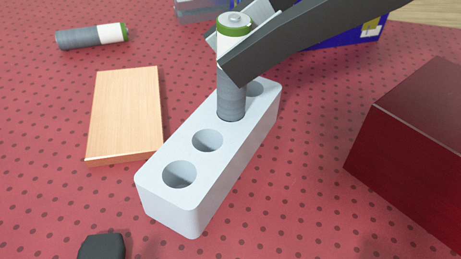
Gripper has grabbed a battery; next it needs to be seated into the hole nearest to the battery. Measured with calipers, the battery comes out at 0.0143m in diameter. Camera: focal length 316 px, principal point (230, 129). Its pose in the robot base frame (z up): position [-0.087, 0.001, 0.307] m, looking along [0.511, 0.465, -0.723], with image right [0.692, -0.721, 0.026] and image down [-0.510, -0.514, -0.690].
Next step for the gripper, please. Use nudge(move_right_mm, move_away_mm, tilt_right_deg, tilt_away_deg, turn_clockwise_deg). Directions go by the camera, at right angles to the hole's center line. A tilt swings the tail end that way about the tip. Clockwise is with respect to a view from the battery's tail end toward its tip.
nudge(0.0, 0.0, 0, 0, 0)

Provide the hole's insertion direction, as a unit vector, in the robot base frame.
[0.00, 0.00, -1.00]

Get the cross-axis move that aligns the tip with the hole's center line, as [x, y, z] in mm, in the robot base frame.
[0.0, 0.0, 0.0]

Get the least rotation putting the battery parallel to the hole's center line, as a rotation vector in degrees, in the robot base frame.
[0, 0, 0]

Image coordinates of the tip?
(230, 111)

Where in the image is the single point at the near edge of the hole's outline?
(230, 122)

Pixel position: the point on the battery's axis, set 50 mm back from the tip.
(234, 19)

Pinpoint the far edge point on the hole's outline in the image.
(231, 102)

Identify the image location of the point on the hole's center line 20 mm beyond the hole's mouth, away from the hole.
(232, 80)

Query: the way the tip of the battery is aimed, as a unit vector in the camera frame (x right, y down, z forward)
[-0.03, 0.69, 0.72]

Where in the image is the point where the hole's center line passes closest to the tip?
(230, 111)

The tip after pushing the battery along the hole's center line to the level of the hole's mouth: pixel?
(230, 112)
